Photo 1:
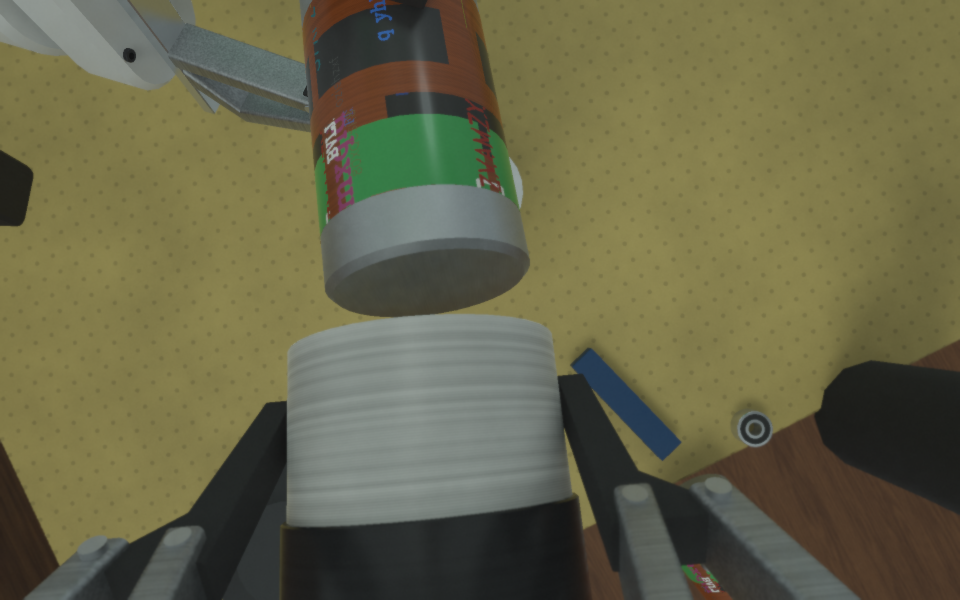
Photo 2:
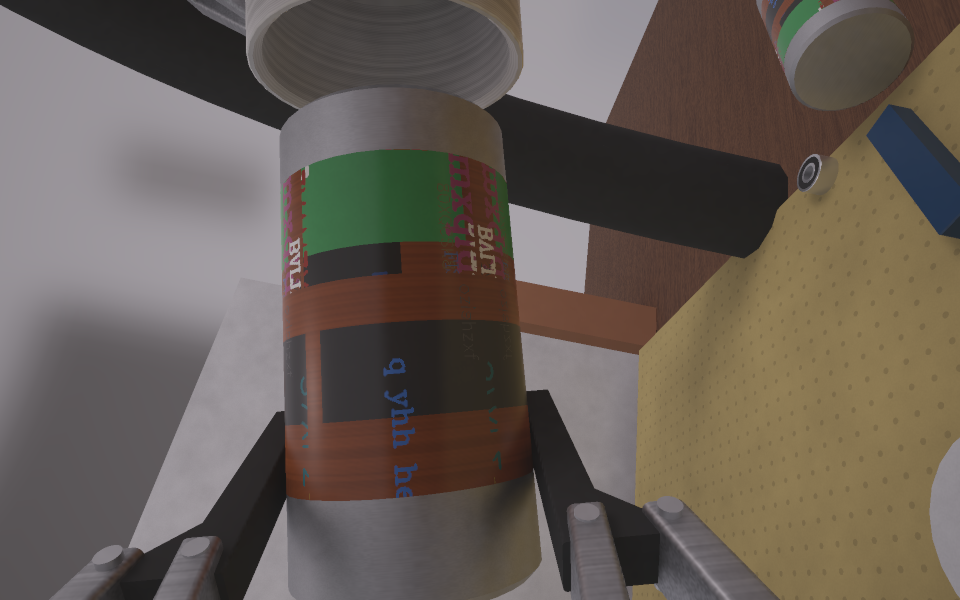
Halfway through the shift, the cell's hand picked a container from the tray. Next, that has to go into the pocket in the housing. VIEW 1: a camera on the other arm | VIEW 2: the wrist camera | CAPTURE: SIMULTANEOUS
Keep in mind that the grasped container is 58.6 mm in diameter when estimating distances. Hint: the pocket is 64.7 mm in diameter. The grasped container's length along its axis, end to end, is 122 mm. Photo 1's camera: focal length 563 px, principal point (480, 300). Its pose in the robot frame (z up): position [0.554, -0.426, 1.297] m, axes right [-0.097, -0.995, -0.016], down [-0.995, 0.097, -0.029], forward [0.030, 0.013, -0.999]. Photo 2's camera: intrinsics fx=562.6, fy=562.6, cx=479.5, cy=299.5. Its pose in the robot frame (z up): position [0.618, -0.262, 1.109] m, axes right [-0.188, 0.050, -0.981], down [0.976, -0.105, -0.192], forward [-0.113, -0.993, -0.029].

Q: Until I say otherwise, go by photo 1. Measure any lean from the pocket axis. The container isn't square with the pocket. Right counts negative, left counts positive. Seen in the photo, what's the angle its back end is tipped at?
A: 4°
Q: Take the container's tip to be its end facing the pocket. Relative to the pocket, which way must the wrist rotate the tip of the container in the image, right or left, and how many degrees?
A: Left, 4 degrees
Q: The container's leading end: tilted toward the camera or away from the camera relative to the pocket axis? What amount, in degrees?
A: 1° toward
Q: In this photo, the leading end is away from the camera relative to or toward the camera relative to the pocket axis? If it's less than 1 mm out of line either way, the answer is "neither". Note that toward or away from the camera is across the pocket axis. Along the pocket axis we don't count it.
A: neither
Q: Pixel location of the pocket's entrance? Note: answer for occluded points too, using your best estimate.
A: (423, 347)
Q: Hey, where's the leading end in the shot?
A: (430, 287)
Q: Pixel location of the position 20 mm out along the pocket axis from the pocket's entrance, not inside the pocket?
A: (418, 279)
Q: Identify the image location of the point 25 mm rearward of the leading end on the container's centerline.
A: (419, 209)
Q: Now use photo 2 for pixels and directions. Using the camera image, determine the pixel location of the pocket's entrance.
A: (390, 73)
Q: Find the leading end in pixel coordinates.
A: (393, 140)
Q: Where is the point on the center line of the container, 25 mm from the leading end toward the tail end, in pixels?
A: (399, 228)
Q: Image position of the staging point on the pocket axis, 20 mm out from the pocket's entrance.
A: (393, 145)
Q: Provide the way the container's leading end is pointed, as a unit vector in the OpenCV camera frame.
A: [-0.08, -0.98, 0.17]
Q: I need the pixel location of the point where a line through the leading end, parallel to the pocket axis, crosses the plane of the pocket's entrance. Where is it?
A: (391, 79)
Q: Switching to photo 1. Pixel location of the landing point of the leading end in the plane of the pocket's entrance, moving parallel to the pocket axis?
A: (434, 346)
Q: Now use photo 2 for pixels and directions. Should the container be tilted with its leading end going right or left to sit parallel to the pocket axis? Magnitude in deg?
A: 1° right
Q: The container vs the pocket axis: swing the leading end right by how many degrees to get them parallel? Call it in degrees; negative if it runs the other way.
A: 1
